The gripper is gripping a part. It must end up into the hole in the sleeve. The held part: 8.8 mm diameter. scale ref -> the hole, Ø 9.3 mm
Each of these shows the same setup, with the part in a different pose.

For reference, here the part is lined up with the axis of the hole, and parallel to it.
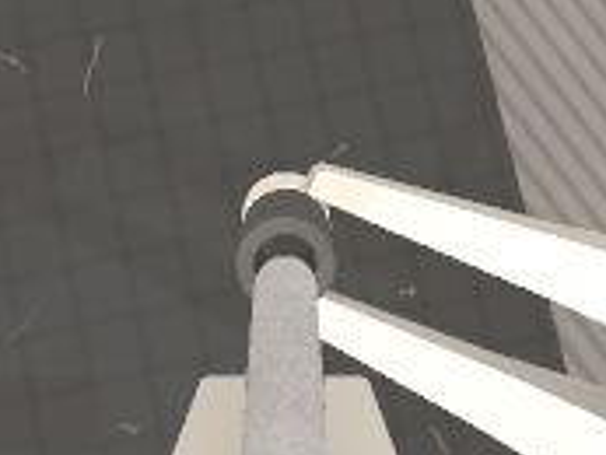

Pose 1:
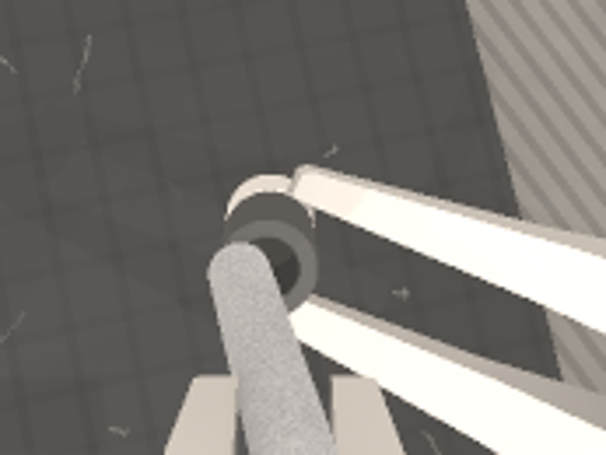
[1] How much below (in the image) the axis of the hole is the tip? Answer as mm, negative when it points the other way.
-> -2
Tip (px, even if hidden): [239, 272]
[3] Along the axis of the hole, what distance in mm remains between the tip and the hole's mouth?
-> Can't tell exactly when looking along the axis: probably 3 to 27 mm. A look from the side would settle it.

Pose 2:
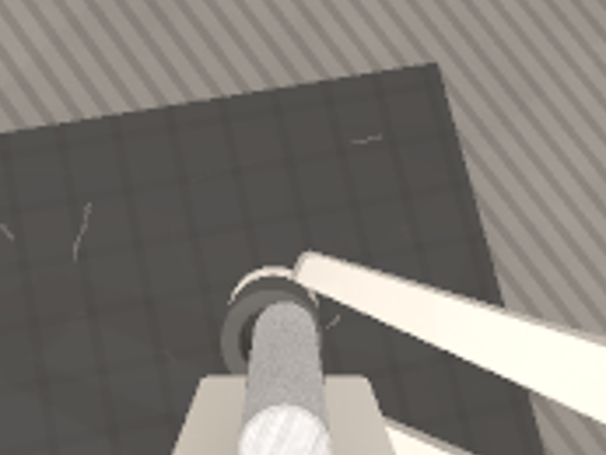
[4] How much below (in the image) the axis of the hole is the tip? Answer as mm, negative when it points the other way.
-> -2
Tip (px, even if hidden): [284, 333]
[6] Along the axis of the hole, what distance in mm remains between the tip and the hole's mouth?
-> Can't tell exactly when looking along the axis: probably 0 to 24 mm. A look from the side would settle it.

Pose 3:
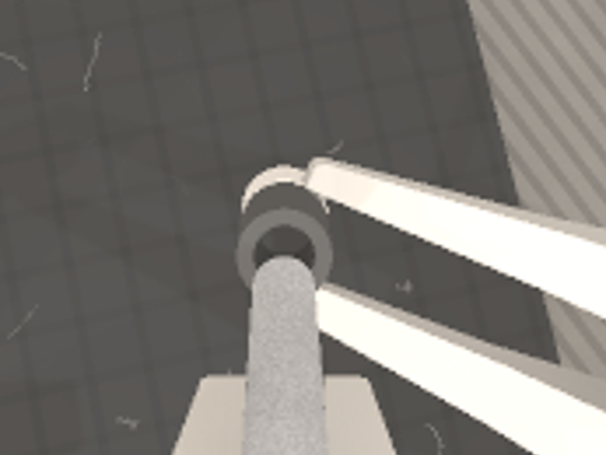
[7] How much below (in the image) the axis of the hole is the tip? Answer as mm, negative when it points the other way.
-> 0
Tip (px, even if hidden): [283, 286]
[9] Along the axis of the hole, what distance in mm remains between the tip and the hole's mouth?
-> Can't tell exactly when looking along the axis: probably 12 to 37 mm. A look from the side would settle it.

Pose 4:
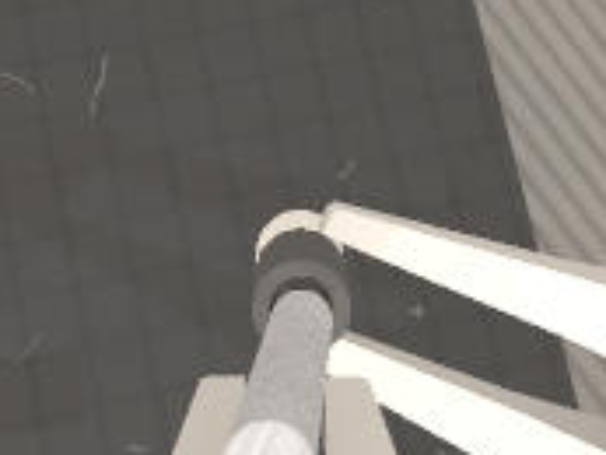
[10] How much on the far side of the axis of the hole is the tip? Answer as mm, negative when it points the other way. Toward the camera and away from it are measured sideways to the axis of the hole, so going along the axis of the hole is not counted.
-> -1
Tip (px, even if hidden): [301, 320]
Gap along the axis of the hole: 11 mm

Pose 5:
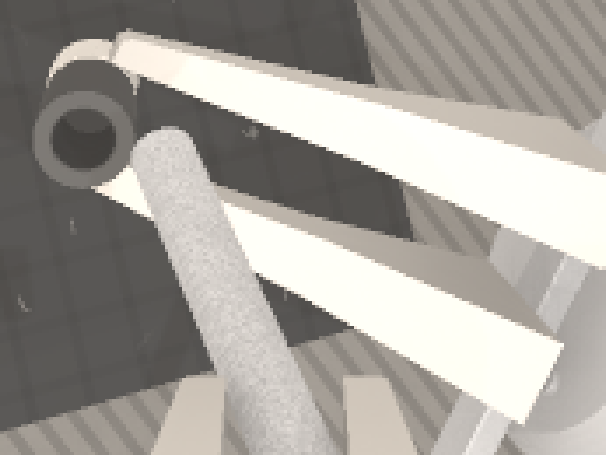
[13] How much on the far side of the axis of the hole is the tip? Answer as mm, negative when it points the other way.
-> -4
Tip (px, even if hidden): [161, 151]
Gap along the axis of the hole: 16 mm

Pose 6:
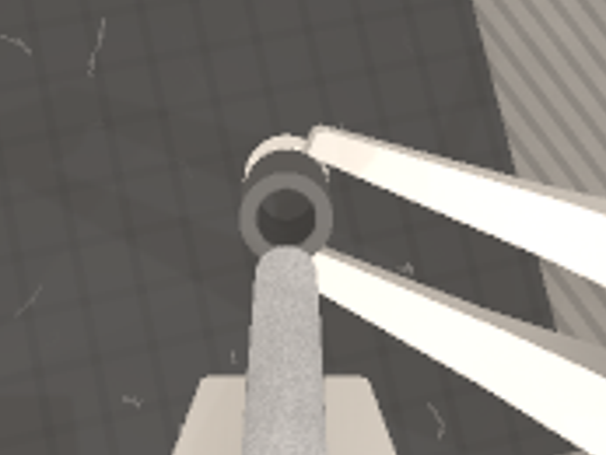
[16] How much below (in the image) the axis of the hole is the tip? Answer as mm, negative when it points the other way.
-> 3
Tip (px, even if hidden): [286, 275]
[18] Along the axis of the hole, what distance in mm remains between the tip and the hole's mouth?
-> Can't tell exactly when looking along the axis: probably 18 to 44 mm. A look from the side would settle it.
